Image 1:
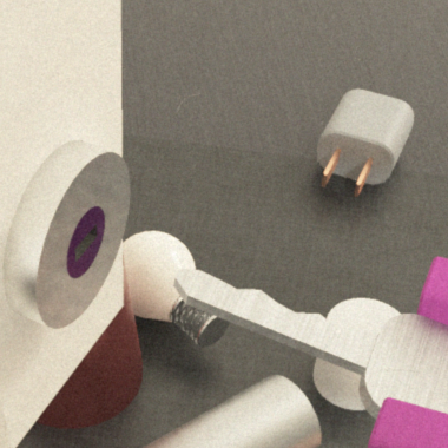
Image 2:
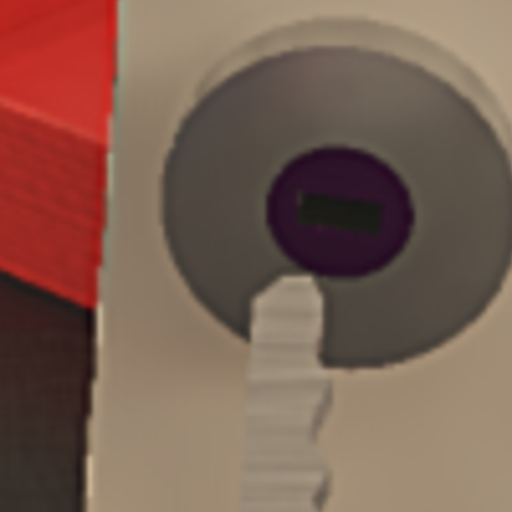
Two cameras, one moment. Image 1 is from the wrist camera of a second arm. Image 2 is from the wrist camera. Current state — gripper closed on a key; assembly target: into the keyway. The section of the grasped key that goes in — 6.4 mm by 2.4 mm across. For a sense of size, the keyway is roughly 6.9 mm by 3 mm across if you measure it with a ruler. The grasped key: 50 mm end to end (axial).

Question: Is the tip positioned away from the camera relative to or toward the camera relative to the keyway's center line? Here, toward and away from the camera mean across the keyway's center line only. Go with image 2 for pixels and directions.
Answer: Toward
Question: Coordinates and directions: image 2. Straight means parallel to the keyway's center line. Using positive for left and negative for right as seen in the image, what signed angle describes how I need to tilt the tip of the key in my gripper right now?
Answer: -6°
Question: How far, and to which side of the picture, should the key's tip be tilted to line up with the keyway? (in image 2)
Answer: 6° to the right
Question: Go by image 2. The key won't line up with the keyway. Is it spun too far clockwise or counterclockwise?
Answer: It's spun 7° too far counterclockwise.
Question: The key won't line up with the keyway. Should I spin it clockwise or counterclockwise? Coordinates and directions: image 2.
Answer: Spin it 7° clockwise.
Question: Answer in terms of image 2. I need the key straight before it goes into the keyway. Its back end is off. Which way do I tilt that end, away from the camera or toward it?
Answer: Toward the camera.
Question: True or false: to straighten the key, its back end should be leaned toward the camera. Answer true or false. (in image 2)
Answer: true
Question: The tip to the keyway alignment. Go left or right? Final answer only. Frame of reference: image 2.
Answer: Right
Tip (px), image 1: (176, 277)
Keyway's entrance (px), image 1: (86, 242)
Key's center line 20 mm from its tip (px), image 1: (297, 325)
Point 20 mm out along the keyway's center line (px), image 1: (196, 285)
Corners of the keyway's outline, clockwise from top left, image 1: (96, 223), (97, 236), (75, 262), (74, 249)
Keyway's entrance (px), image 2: (339, 213)
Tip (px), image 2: (298, 288)
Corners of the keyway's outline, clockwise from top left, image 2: (299, 191), (383, 203), (379, 234), (296, 223)
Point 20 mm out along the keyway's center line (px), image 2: (314, 333)
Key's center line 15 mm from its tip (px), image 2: (292, 414)
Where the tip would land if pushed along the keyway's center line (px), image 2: (321, 187)
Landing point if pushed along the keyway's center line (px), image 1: (80, 239)
